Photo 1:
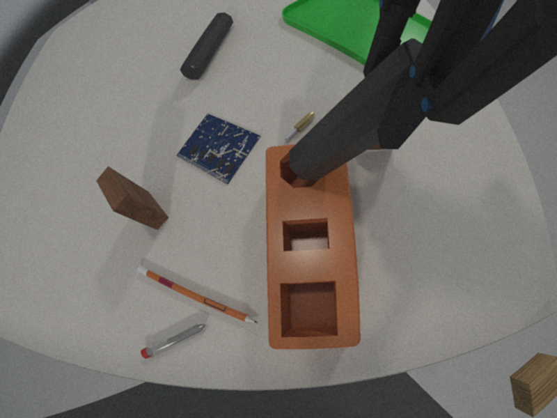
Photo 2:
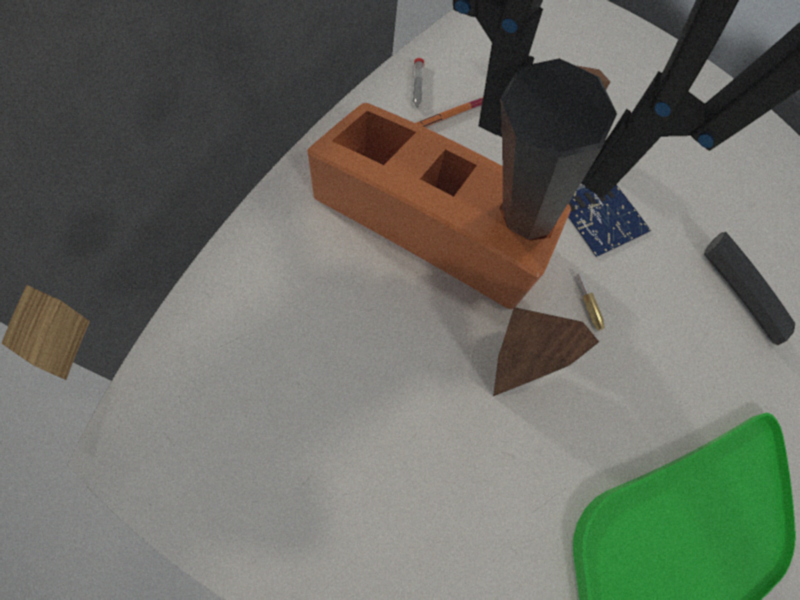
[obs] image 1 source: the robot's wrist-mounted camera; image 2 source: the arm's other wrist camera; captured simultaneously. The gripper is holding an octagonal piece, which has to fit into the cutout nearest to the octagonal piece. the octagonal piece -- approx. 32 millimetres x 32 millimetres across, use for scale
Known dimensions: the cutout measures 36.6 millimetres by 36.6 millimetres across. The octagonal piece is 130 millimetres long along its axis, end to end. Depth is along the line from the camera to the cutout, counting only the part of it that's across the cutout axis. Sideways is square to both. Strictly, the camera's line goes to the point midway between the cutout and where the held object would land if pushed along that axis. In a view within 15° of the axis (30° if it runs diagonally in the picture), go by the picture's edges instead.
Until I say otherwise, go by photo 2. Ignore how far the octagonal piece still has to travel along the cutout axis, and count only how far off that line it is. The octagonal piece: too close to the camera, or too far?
Too close
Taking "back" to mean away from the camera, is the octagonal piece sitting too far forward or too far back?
too far forward
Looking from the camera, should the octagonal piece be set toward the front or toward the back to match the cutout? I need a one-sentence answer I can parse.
It should be set toward the back.
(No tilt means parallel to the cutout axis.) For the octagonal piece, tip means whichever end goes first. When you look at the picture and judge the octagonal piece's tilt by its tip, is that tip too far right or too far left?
The tip is too far right.
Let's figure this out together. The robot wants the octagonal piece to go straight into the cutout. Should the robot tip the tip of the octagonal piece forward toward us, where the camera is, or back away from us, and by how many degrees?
Forward toward us, 30 degrees.
